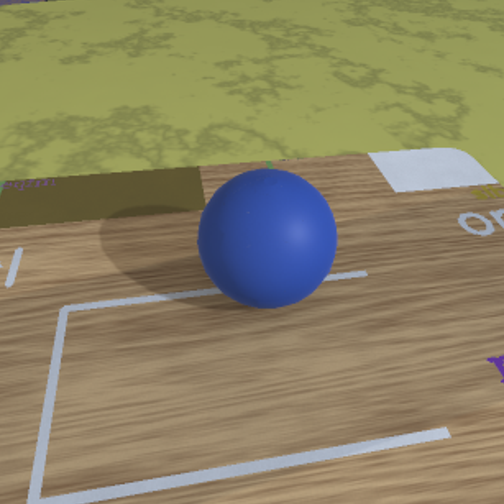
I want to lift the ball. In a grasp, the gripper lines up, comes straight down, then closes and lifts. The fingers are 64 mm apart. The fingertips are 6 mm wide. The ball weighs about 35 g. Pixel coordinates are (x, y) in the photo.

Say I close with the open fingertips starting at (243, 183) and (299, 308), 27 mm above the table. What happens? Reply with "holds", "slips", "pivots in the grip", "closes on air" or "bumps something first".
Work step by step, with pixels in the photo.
Way in: clear.
The fingers overlap it by 21 mm from their tips.
Width at the pads: 47 mm
Once gripped, the pads press on it about 10° from head-on.
Weight: about 35 g
Center of mass: (266, 238), 1 mm horizontally from the middle of where it's gripped
The pads can hold that.
Answer: holds
